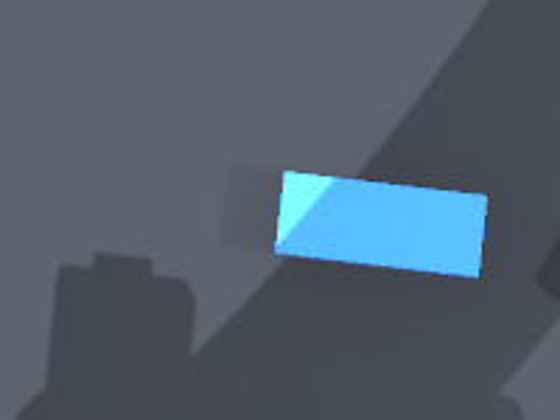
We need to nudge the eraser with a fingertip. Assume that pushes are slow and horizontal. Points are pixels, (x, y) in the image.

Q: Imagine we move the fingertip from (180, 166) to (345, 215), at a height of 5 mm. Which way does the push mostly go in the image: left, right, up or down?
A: right

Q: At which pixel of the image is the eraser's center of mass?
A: (380, 225)

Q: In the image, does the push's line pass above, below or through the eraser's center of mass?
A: Through it

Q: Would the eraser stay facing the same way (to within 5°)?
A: Yes
